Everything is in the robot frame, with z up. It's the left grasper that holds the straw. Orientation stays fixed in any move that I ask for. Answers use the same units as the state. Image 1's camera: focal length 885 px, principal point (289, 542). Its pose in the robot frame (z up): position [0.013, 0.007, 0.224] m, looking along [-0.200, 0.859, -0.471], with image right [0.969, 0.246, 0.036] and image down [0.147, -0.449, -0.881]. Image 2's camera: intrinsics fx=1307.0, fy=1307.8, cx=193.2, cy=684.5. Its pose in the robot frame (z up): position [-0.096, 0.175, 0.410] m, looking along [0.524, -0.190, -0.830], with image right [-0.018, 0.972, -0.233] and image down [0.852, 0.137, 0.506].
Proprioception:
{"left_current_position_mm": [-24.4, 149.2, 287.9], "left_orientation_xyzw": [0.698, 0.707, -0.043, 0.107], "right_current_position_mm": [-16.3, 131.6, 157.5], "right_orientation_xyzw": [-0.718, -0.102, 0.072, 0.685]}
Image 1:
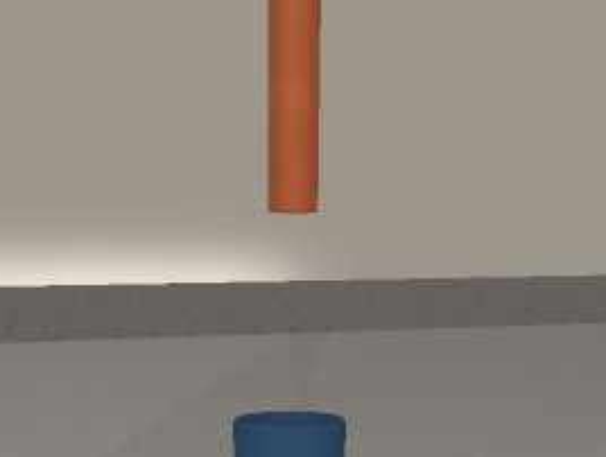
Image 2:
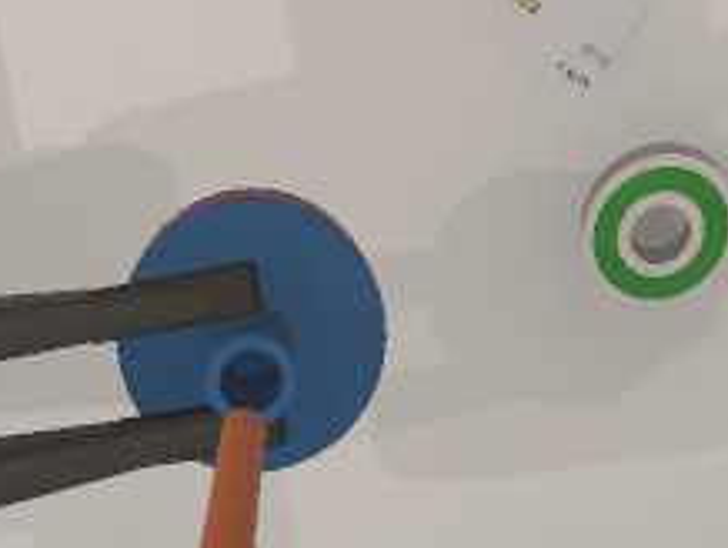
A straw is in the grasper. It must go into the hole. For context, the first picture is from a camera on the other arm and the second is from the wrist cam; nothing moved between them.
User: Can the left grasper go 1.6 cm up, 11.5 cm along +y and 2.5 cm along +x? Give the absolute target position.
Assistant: [0.6, 264.2, 303.9]

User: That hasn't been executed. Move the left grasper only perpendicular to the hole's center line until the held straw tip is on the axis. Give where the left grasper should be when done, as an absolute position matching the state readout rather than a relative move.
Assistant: [-25.2, 150.4, 287.6]
